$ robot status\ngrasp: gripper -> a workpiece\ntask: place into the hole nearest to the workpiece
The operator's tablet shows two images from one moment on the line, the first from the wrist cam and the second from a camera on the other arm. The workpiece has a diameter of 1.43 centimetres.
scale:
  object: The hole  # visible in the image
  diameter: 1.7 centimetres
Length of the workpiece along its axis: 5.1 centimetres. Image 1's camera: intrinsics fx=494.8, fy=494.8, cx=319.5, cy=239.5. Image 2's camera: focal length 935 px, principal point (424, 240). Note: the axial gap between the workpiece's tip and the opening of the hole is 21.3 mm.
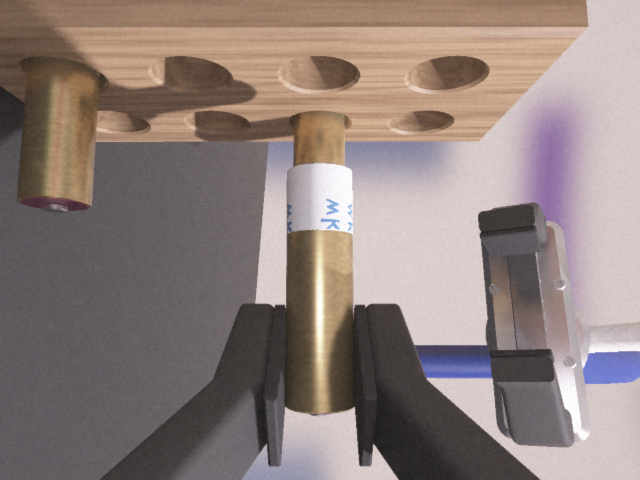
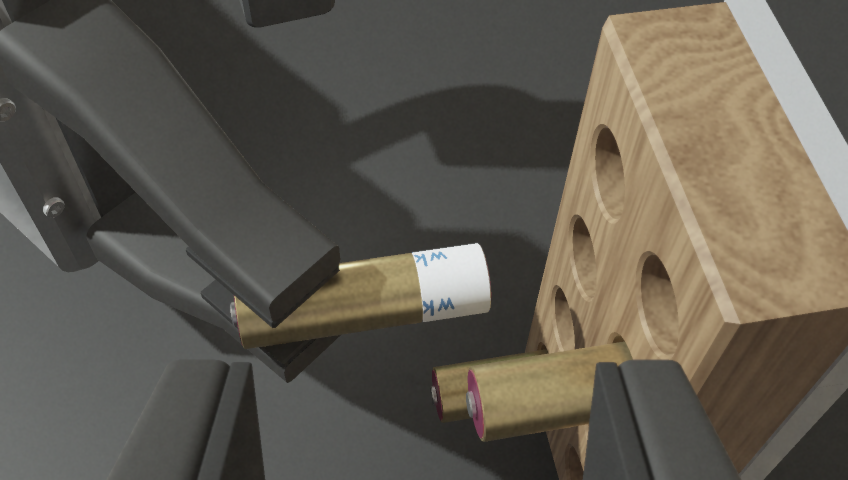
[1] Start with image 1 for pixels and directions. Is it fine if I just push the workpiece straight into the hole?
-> No. Move the workpiece 1.3 mm toward the camera. Then guide it straight in.
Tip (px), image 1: (319, 171)
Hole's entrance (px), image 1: (318, 76)
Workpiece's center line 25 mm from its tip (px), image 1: (319, 285)
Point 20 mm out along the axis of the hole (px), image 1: (318, 163)
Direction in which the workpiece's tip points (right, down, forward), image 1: [0.00, -0.99, 0.13]
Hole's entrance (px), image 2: (581, 258)
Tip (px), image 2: (483, 277)
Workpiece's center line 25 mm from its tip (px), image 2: (363, 295)
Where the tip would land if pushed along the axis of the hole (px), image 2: (583, 262)
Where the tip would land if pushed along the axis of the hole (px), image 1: (319, 79)
